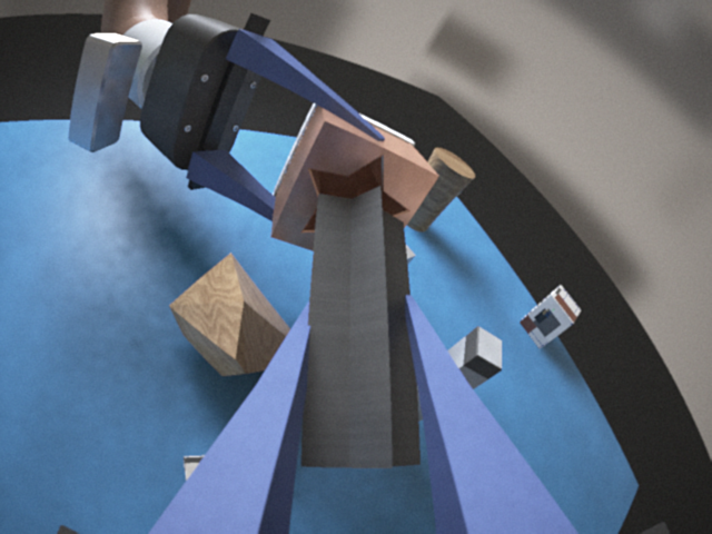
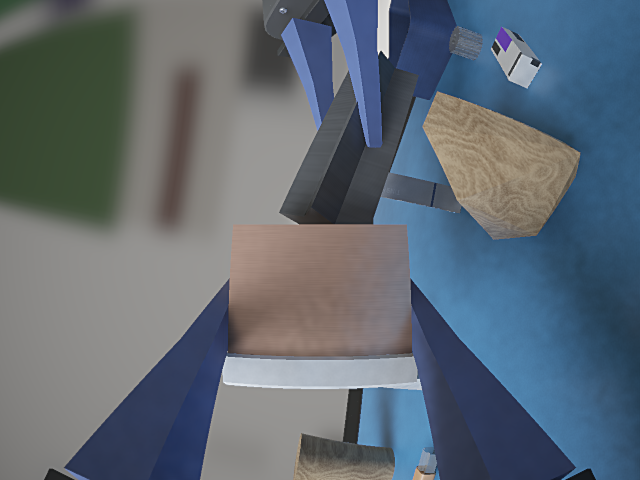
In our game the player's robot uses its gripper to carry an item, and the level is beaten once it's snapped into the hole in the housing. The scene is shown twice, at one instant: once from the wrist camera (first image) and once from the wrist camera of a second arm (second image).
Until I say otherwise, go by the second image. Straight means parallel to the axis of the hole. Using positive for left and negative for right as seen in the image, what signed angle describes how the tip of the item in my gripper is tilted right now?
21°
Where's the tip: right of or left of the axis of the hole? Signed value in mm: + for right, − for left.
+1.9
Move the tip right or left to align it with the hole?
left
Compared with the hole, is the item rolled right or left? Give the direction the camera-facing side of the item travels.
right
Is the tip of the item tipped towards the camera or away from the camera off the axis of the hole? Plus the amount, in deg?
3° towards
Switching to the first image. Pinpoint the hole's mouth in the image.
(353, 205)
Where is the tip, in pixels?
(356, 217)
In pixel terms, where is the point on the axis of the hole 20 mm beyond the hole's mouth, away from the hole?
(359, 227)
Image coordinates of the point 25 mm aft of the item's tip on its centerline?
(356, 262)
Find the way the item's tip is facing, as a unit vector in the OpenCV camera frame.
[0.00, -0.85, 0.53]
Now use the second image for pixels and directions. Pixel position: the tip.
(324, 229)
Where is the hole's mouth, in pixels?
(319, 244)
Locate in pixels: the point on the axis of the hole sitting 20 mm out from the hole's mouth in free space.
(319, 202)
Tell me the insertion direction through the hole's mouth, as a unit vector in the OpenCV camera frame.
[0.00, 0.97, -0.25]
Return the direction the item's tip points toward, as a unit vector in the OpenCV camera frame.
[-0.36, 0.89, -0.27]
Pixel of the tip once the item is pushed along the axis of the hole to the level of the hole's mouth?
(324, 244)
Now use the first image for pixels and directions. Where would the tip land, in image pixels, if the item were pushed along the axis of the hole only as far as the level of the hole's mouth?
(354, 210)
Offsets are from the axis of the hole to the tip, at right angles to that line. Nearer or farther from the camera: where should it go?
nearer
